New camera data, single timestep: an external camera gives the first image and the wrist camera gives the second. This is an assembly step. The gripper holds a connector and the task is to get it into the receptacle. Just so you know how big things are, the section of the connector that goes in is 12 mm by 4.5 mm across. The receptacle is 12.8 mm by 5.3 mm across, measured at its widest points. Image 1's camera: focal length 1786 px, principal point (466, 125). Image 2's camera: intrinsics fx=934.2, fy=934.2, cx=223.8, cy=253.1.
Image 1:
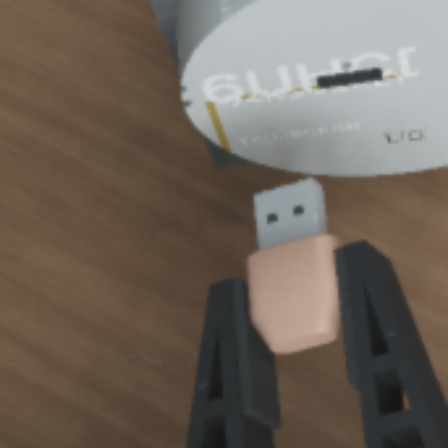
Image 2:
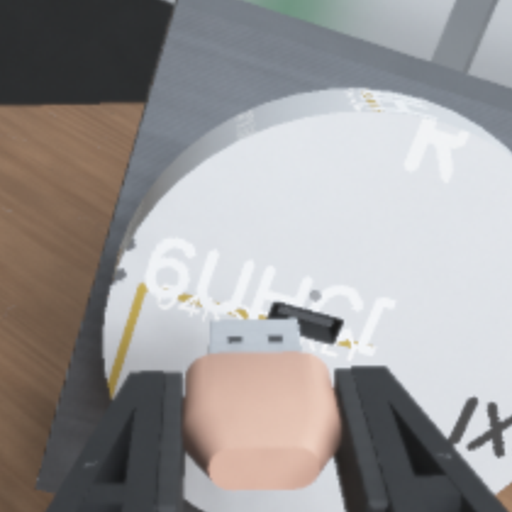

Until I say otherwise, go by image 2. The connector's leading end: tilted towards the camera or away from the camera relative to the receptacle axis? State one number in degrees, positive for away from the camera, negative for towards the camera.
-1
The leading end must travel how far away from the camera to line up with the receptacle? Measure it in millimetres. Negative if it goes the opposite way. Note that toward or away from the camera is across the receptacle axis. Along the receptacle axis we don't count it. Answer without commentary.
14
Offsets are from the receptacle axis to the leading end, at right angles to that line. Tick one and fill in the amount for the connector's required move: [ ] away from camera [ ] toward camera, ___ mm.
Away from camera, 14 mm
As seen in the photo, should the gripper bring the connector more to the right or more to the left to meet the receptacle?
It should bring it more to the right.
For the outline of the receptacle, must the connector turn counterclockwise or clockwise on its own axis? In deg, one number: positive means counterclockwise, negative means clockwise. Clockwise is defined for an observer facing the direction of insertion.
-19
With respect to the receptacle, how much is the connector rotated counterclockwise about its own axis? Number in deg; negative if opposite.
19
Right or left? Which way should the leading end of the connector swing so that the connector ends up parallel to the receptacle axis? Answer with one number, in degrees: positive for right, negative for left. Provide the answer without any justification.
-1
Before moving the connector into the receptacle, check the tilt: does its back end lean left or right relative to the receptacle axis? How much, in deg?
Left, 1°
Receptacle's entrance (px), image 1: (349, 78)
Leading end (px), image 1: (288, 190)
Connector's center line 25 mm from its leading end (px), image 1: (300, 316)
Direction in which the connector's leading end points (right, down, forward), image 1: [-0.14, -0.88, 0.45]
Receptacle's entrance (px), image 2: (304, 323)
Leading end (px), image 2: (253, 333)
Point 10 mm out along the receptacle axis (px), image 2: (310, 352)
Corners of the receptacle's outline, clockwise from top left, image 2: (273, 299), (345, 319), (334, 346), (263, 326)
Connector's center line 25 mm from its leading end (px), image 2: (262, 441)
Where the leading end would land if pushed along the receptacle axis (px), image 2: (245, 255)
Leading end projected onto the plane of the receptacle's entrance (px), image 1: (275, 65)
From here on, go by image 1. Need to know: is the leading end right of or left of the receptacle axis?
Left
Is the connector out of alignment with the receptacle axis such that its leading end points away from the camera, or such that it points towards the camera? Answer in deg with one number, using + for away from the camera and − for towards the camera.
-1
